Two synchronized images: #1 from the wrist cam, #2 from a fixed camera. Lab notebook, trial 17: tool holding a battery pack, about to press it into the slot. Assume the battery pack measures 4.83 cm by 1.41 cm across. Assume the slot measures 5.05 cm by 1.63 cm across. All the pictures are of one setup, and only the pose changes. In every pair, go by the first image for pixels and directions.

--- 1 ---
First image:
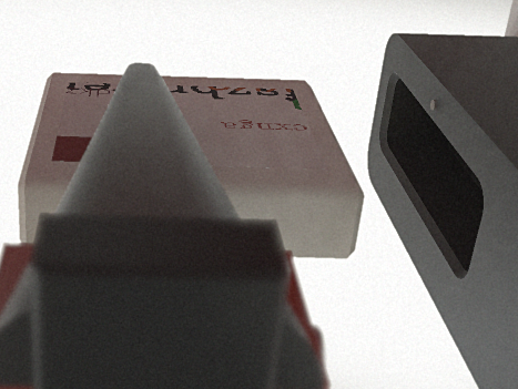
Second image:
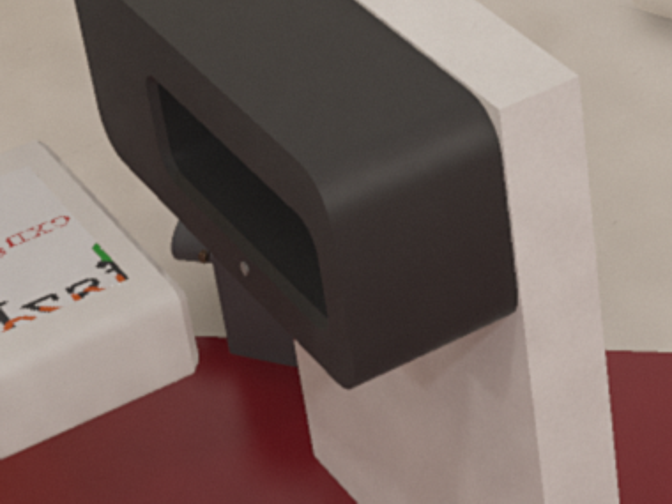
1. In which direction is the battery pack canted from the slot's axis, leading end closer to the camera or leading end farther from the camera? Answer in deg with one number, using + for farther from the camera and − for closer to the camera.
0

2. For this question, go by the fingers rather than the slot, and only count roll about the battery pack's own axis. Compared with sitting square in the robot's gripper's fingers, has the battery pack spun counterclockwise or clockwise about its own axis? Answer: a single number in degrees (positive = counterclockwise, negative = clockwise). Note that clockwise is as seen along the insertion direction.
0
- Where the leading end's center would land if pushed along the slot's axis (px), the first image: (422, 161)

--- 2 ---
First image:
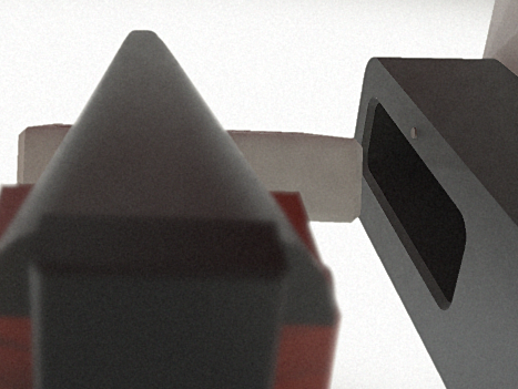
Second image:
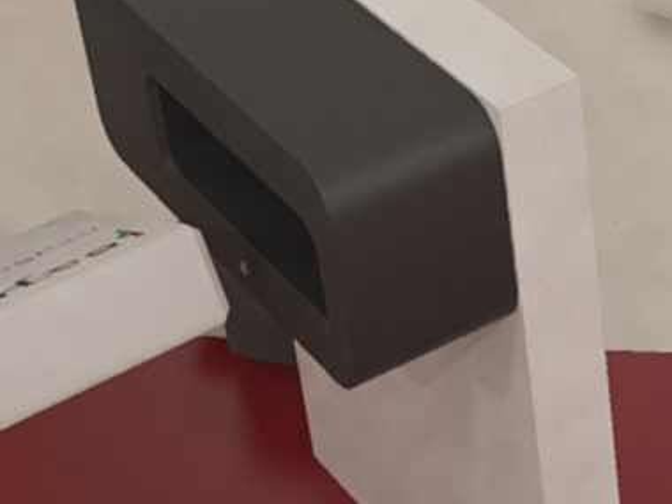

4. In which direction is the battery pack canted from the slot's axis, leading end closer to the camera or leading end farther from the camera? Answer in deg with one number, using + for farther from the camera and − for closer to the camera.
-2

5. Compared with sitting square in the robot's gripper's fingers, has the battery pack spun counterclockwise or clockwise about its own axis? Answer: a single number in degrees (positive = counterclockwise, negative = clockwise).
25
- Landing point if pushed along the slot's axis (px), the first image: (401, 172)

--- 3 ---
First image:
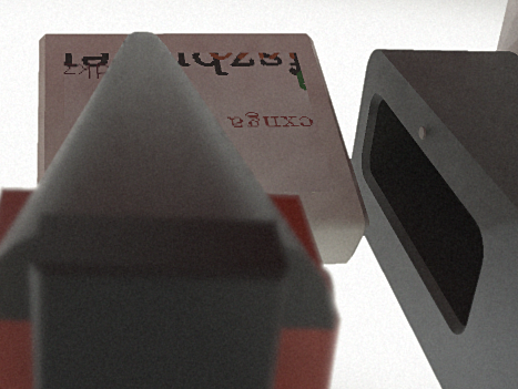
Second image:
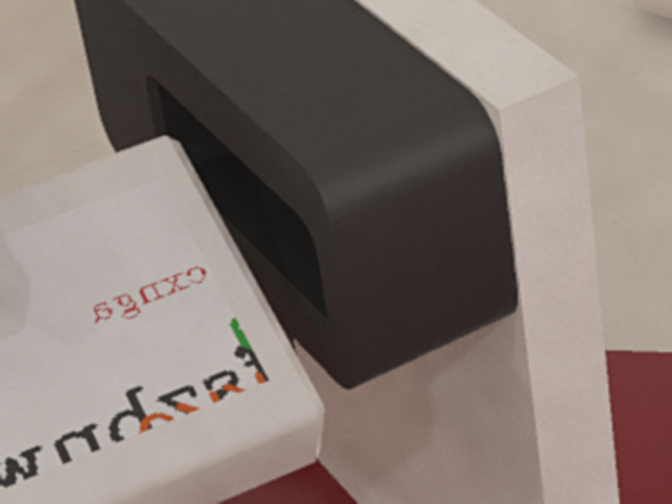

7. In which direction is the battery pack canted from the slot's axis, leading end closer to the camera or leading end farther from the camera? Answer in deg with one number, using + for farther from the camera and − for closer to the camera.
3

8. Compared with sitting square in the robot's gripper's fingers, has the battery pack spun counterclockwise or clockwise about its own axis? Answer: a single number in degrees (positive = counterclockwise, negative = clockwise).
-24
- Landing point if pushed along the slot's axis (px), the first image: (374, 141)

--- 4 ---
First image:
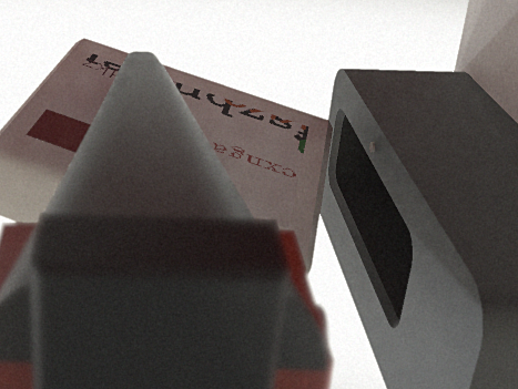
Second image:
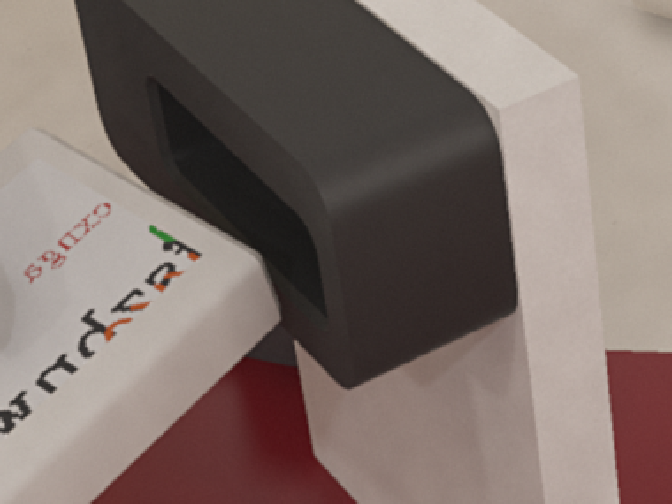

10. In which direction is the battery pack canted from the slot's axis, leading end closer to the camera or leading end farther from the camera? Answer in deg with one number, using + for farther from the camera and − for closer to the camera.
-6

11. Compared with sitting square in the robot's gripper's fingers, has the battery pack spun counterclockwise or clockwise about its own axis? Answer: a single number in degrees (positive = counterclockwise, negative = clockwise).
-5
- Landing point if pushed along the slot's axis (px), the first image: (368, 213)
